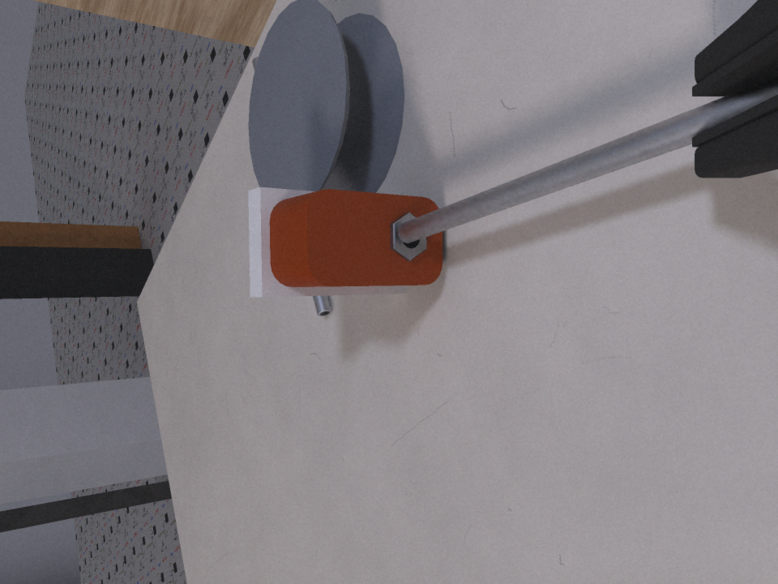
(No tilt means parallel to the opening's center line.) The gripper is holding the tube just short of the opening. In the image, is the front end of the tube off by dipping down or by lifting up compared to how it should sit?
down
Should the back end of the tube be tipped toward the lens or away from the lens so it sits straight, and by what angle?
Toward the lens, 2°
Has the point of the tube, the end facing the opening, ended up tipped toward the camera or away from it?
Toward the camera
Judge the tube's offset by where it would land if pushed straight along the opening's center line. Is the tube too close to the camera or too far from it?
Too close
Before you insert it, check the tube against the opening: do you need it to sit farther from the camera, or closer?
Farther
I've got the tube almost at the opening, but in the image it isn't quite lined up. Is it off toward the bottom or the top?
top
